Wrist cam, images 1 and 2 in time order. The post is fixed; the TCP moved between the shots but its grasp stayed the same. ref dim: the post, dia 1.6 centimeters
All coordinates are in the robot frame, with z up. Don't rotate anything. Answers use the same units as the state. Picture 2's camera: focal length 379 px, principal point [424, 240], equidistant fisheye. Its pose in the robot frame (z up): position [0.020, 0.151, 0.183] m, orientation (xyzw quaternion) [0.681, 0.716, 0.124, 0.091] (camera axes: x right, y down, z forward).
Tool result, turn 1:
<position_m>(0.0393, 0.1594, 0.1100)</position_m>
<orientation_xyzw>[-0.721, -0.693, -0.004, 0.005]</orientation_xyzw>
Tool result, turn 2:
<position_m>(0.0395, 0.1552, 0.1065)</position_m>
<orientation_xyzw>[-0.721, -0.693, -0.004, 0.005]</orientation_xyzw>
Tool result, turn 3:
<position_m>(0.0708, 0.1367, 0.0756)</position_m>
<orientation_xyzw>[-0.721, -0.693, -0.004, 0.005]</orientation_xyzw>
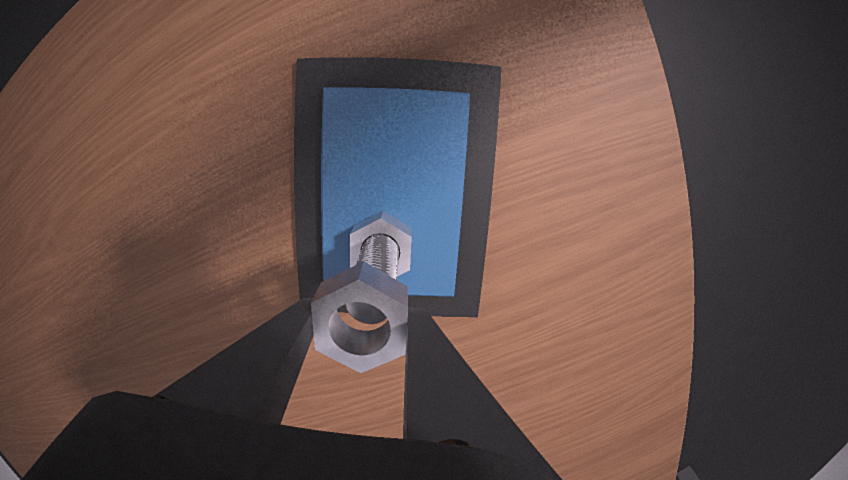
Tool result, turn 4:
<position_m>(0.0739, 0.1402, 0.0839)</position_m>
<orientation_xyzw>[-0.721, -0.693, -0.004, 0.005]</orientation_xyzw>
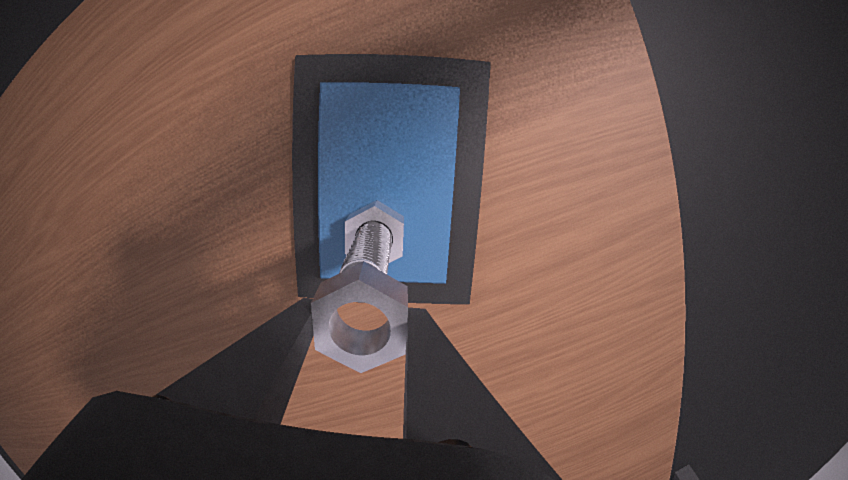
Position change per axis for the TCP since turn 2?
(0.0344, -0.0150, -0.0226)
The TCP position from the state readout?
(0.0739, 0.1402, 0.0839)
